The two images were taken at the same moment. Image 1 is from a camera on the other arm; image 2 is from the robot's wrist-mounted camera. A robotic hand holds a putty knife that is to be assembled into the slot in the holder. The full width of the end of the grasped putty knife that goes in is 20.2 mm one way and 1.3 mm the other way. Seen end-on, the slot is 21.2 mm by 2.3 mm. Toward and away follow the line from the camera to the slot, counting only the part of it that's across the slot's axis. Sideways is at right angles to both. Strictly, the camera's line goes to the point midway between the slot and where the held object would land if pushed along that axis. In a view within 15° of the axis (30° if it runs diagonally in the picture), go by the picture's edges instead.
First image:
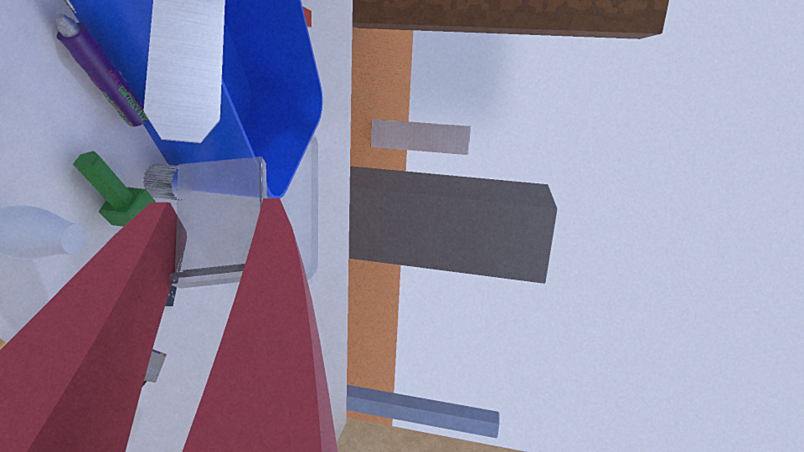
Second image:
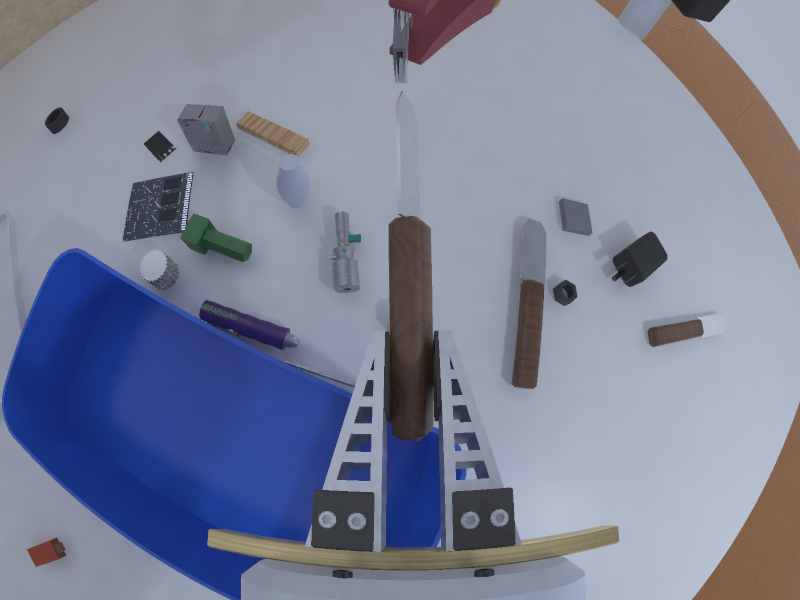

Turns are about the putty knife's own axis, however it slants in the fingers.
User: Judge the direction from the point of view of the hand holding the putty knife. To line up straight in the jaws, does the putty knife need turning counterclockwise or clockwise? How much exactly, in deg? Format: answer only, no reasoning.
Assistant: 19.6° clockwise
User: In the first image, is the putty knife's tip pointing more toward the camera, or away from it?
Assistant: toward
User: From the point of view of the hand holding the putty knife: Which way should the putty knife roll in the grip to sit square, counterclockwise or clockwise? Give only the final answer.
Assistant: clockwise
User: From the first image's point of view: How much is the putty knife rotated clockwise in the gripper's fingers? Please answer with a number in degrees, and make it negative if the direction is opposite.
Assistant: +19.6
